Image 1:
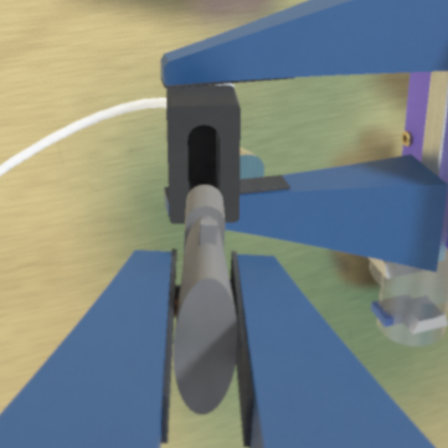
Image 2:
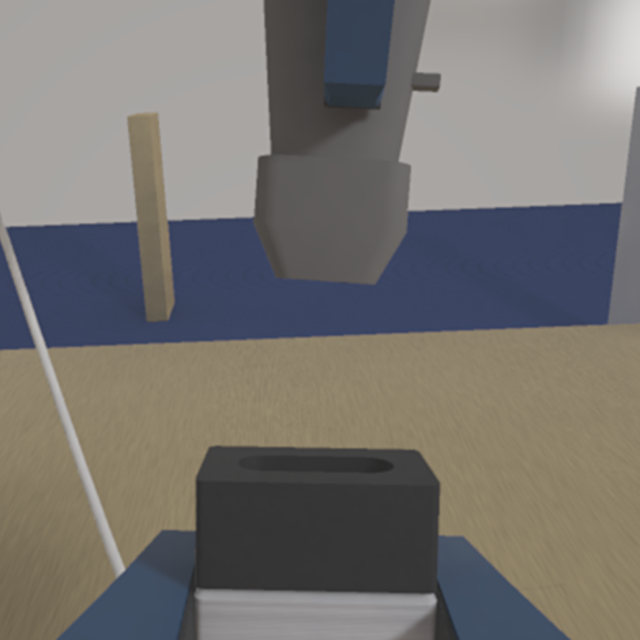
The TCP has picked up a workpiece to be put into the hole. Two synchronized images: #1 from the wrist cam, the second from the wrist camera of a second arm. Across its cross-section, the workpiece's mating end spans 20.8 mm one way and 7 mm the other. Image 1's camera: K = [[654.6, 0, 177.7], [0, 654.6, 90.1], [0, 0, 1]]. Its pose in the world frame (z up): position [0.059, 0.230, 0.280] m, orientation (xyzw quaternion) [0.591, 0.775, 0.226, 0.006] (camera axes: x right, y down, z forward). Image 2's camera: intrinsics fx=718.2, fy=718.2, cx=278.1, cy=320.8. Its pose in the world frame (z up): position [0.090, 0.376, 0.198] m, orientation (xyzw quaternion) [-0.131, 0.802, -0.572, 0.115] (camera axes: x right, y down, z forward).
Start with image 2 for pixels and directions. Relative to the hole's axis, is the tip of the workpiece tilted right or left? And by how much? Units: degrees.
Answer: 3.1 deg left
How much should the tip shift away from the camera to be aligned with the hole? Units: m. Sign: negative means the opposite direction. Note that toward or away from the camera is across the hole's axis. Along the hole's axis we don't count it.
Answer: -0.0018
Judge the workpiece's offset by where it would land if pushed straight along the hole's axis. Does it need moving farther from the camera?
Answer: No.
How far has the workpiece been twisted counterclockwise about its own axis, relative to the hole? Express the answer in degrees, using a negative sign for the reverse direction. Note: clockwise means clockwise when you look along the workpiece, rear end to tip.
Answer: -3.8
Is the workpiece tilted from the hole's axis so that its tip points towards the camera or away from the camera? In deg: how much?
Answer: 2.6 deg towards
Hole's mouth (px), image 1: (204, 166)
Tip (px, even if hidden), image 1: (202, 217)
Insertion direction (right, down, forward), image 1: [-0.02, -0.33, 0.94]
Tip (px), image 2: (325, 280)
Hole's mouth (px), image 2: (315, 463)
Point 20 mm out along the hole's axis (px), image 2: (318, 318)
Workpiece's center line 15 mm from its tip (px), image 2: (333, 170)
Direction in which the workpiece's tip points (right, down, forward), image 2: [-0.07, 1.00, 0.04]
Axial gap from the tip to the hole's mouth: 0.0250 m
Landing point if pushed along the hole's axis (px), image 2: (321, 460)
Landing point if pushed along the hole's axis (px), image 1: (196, 163)
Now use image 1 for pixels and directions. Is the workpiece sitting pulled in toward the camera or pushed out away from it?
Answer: Pulled in toward the camera, 1.1 mm.
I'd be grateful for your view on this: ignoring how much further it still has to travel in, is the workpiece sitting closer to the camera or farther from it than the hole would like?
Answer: closer
